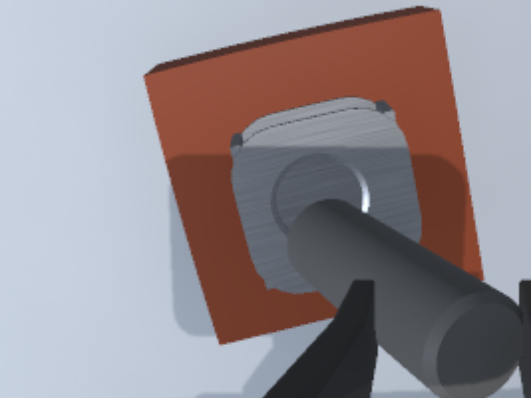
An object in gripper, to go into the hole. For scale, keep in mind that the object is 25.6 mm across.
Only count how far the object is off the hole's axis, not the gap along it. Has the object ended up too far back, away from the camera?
Yes
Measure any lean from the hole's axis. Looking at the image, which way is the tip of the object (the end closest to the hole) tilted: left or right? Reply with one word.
left
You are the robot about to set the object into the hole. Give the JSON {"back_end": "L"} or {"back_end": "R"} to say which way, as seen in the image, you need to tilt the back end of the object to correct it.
{"back_end": "L"}
